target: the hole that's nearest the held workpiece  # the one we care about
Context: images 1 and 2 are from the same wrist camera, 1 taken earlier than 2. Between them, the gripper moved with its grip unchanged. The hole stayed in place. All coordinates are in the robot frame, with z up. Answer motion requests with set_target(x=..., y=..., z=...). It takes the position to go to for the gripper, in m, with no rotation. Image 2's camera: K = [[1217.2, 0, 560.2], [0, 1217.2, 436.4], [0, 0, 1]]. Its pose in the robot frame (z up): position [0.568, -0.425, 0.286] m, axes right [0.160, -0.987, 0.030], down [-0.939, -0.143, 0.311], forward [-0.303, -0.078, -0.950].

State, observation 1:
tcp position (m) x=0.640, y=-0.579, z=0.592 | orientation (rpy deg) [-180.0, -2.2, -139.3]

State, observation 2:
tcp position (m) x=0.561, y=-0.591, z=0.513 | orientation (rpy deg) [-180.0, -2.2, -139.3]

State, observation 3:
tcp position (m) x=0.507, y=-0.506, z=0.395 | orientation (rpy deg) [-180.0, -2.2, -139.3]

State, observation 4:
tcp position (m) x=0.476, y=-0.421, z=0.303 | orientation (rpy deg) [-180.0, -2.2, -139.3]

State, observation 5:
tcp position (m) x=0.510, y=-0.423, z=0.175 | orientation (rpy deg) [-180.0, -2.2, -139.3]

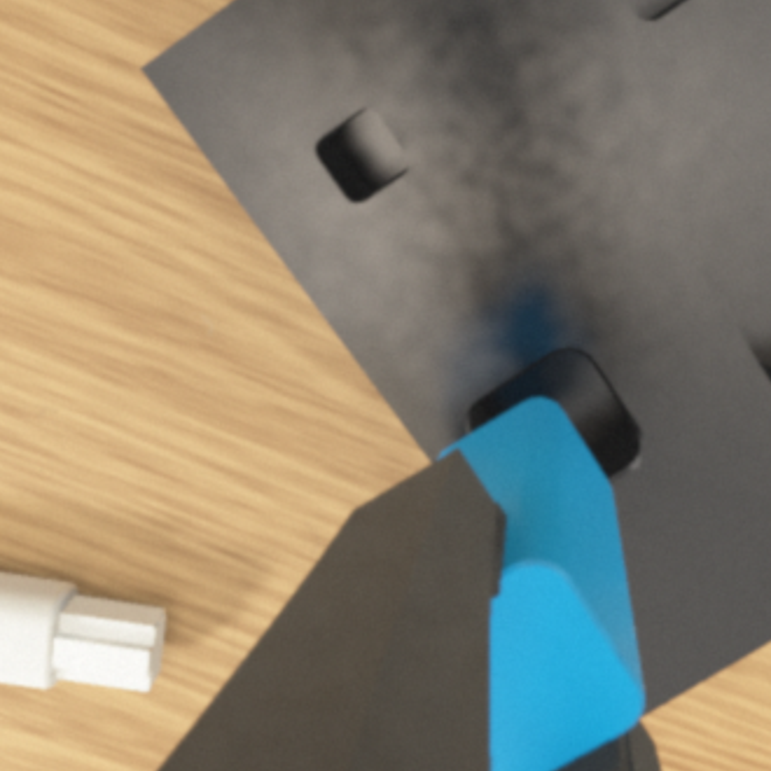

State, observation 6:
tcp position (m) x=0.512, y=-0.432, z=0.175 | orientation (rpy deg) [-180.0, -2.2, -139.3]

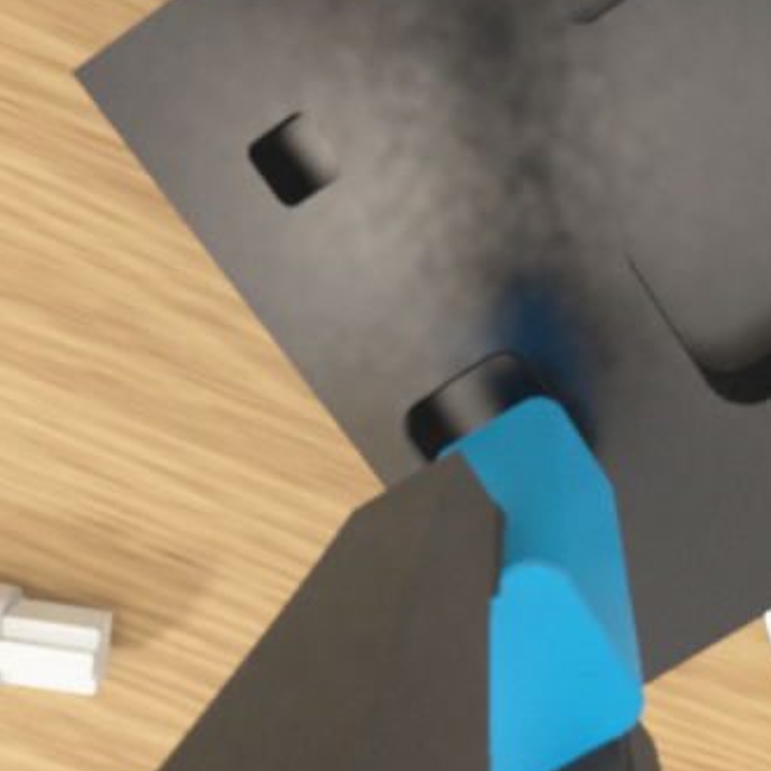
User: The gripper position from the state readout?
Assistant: x=0.512, y=-0.432, z=0.175
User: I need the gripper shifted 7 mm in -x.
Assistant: set_target(x=0.505, y=-0.432, z=0.175)
